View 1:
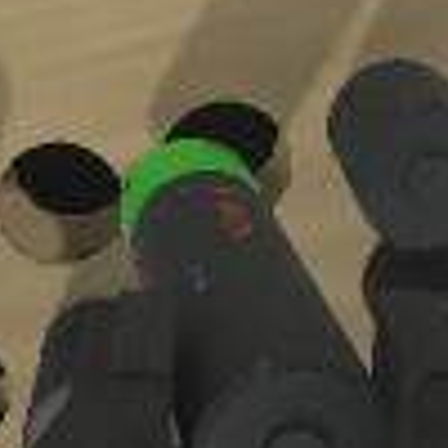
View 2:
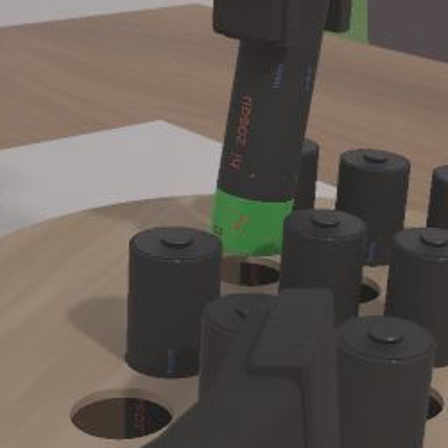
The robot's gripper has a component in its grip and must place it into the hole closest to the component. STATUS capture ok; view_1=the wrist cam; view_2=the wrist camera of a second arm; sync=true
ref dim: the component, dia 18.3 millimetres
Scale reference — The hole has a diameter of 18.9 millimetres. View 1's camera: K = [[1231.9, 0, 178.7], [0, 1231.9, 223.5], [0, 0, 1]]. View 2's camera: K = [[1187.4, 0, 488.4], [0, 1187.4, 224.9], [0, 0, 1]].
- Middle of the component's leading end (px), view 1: (188, 203)
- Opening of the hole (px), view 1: (225, 166)
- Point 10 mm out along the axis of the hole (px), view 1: (228, 187)
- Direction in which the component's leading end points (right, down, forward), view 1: [-0.13, -0.35, 0.93]
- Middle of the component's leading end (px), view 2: (246, 244)
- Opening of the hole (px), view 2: (247, 270)
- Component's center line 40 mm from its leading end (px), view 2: (274, 81)
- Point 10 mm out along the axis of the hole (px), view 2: (249, 232)
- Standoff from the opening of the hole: 9.3 mm
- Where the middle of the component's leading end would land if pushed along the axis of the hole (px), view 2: (244, 279)
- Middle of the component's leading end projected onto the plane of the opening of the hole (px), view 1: (187, 183)
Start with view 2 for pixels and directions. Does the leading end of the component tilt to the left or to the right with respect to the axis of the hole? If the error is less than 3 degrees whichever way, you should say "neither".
Left
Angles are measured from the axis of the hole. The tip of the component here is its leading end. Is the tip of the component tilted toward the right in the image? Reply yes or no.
no
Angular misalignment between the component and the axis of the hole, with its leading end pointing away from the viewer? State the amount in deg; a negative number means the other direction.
-6
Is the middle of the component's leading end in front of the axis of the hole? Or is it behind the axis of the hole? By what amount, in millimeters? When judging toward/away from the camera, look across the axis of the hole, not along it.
In front, 5.8 mm
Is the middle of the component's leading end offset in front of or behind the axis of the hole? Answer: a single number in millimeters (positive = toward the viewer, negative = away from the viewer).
5.8
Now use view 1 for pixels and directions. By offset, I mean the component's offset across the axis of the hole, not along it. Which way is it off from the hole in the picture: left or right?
Left
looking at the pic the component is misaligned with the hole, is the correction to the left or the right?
to the right
